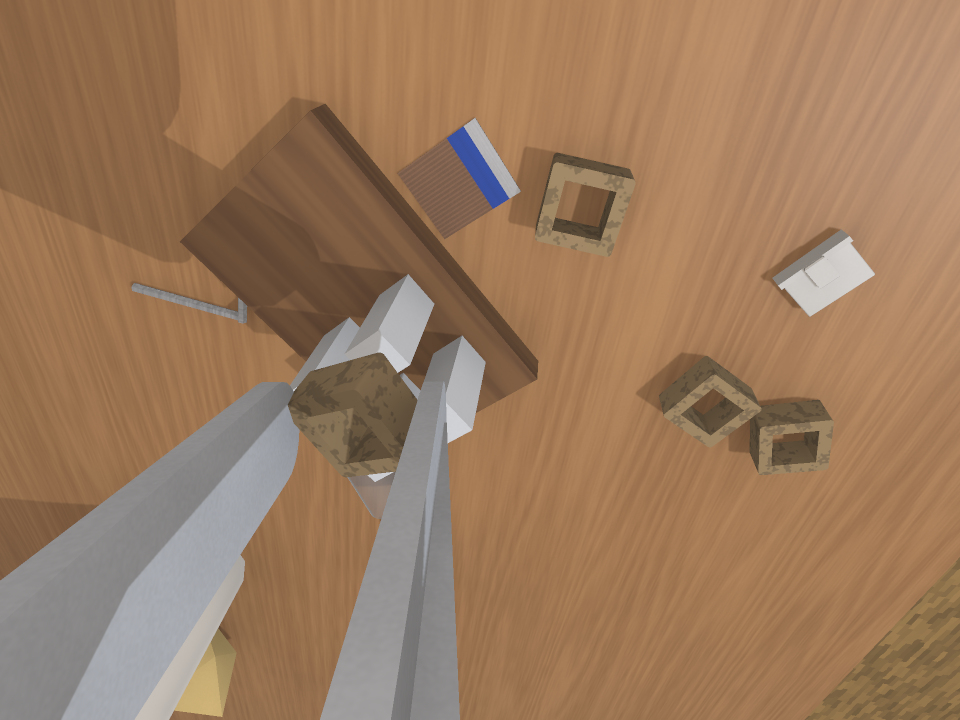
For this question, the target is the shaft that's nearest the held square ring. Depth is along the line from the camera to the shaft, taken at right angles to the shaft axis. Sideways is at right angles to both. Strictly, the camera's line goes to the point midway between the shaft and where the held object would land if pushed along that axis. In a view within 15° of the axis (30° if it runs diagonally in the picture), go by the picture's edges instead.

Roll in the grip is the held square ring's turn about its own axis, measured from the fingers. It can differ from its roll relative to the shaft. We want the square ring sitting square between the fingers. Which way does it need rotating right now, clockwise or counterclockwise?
It needs rotating clockwise, by 30°.
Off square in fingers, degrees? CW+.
-30°
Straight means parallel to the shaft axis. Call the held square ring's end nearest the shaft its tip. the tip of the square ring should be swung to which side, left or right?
left
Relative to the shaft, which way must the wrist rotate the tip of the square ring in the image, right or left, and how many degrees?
Left, 7 degrees
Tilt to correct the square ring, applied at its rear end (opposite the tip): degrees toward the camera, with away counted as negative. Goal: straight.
12°
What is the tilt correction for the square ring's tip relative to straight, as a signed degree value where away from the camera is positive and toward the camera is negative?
+12°
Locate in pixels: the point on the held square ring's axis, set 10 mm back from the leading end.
[352, 432]
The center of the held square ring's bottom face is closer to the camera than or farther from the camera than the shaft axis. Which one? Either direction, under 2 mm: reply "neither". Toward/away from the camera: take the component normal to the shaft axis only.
Closer
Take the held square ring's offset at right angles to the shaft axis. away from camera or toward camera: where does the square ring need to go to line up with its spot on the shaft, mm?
away from camera, 8.3 mm
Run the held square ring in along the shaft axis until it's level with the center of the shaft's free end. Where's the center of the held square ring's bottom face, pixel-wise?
[399, 341]
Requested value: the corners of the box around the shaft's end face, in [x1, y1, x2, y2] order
[344, 330, 410, 386]
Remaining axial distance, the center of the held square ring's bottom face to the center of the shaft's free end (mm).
24.8 mm
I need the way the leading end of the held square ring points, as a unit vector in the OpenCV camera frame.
[0.31, -0.63, 0.71]
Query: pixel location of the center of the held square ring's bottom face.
[373, 399]
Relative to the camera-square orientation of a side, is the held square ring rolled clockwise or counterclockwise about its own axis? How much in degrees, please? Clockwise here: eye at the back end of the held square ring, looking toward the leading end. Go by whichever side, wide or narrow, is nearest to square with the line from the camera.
Clockwise, 31 degrees
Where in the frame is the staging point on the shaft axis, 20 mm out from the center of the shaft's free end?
[354, 405]
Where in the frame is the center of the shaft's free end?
[377, 359]
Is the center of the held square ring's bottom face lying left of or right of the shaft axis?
Right
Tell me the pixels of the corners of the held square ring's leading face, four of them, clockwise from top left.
[308, 371], [382, 350], [439, 428], [366, 440]
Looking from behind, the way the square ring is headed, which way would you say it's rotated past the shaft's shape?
Clockwise.
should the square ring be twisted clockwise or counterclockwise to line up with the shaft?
counterclockwise
